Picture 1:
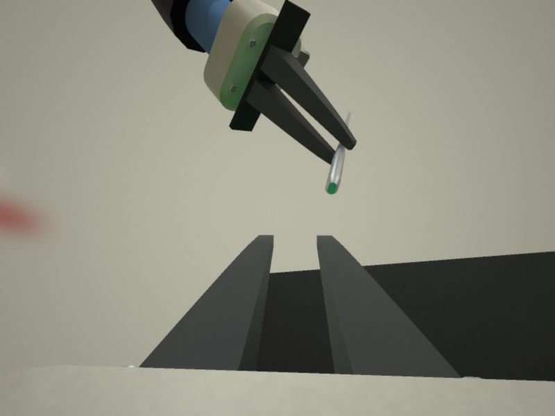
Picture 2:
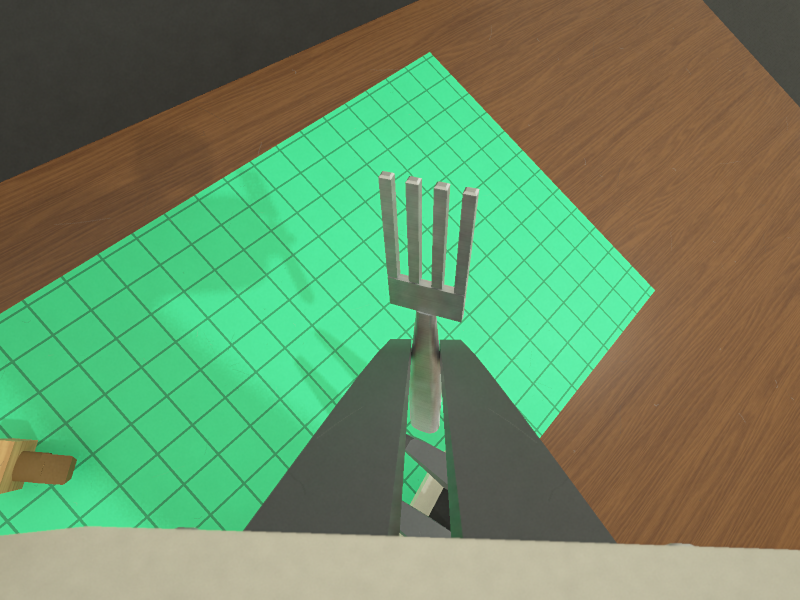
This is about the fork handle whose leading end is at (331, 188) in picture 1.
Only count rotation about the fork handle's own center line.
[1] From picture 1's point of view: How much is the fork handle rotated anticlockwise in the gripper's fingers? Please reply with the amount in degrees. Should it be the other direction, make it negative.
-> 18
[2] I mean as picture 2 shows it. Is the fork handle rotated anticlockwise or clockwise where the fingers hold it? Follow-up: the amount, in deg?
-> Clockwise, 18°
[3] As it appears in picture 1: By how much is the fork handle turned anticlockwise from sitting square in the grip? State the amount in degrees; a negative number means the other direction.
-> 18
